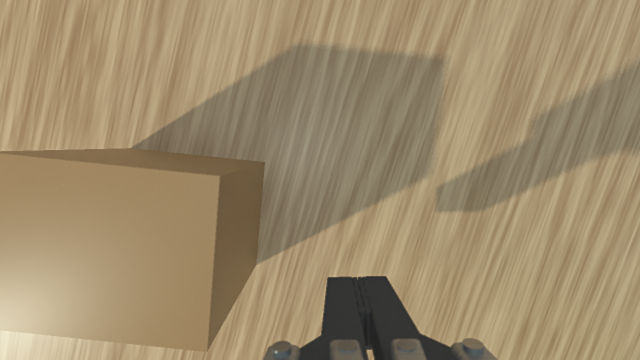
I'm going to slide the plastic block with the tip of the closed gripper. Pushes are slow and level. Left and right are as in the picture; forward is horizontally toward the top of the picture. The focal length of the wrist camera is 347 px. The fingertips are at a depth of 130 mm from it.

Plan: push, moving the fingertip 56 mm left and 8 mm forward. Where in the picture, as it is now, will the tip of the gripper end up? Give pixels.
(207, 272)

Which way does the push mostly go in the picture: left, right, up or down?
left

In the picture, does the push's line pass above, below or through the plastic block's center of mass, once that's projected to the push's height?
Below it

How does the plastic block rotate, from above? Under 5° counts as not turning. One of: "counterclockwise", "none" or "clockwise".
clockwise

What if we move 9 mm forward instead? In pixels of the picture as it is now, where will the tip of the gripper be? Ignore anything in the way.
(357, 269)

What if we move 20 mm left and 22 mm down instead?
(306, 270)

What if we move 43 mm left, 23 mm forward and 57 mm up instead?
(176, 300)
